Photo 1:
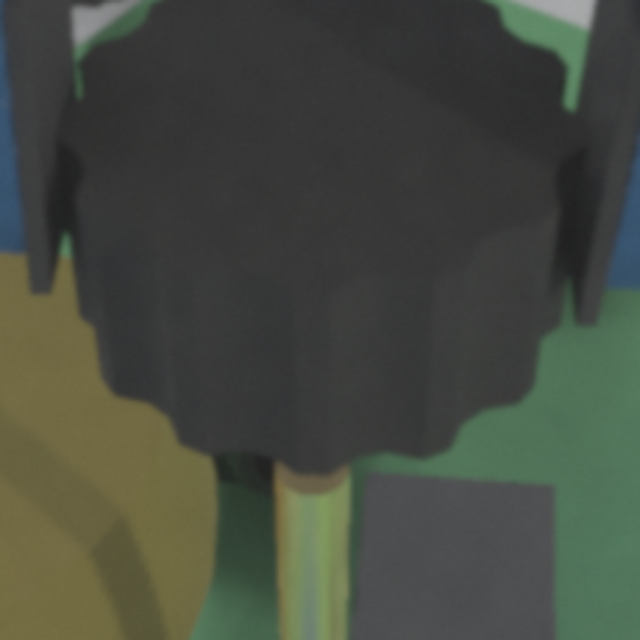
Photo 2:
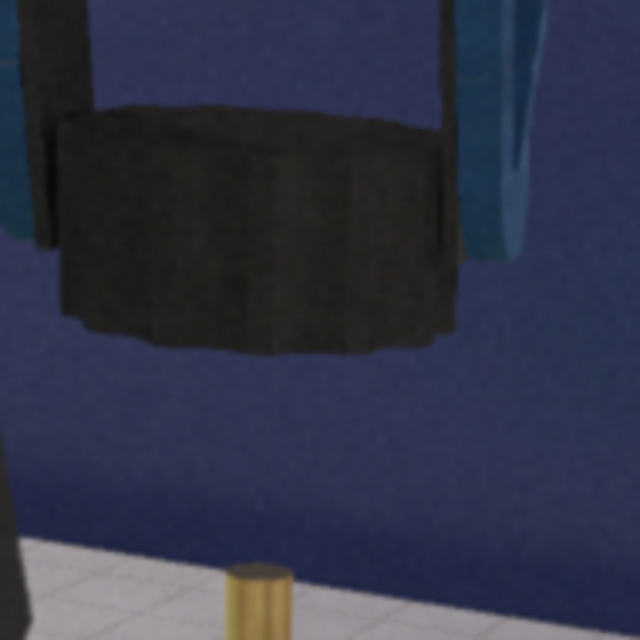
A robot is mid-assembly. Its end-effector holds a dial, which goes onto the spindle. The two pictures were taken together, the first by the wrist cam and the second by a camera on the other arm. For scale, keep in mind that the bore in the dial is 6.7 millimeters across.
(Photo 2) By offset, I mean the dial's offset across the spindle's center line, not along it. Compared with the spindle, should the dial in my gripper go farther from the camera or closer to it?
It should go closer to the camera.
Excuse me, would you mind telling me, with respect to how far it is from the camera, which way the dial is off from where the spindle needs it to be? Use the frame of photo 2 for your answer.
Too far from the camera
